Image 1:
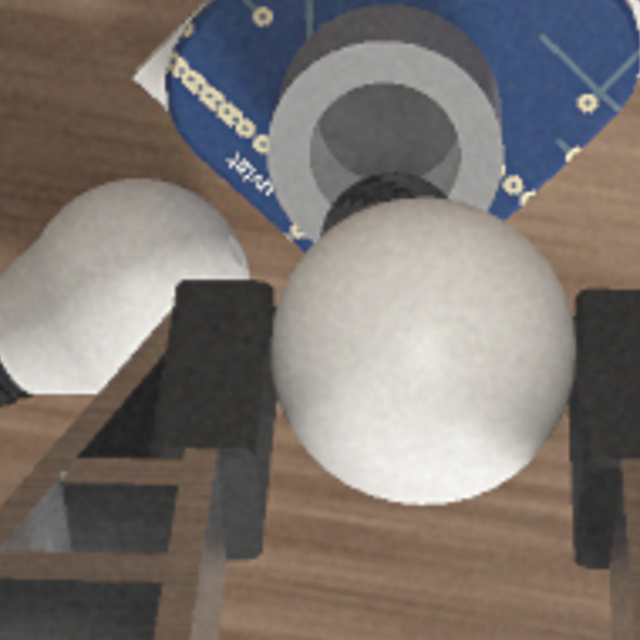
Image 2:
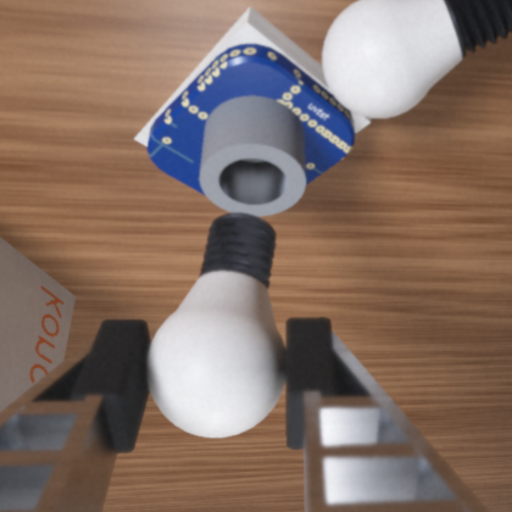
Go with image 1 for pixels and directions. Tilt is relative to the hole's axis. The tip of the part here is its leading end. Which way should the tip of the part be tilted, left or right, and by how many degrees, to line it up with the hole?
Right, 6.5 degrees

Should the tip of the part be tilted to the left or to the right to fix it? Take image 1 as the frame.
The tip should be tilted to the right.

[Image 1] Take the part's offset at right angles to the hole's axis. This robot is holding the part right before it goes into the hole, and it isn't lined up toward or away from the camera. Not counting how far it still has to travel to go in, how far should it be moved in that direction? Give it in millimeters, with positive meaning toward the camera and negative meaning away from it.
+2.5 mm

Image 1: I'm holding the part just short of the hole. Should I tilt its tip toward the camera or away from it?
Toward the camera.

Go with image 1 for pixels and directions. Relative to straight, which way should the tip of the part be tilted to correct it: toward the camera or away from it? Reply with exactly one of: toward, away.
toward

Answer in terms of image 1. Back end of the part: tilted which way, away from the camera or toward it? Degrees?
Toward the camera, 3.3°

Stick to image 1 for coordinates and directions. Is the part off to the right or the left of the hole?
It's off to the right.
